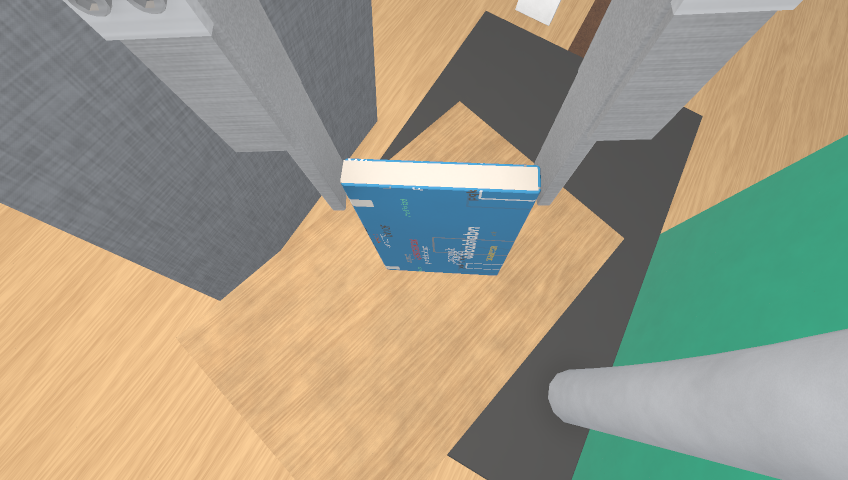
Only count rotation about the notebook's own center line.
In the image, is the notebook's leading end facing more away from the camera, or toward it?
Away

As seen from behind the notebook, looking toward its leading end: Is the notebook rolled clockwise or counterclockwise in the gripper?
Clockwise
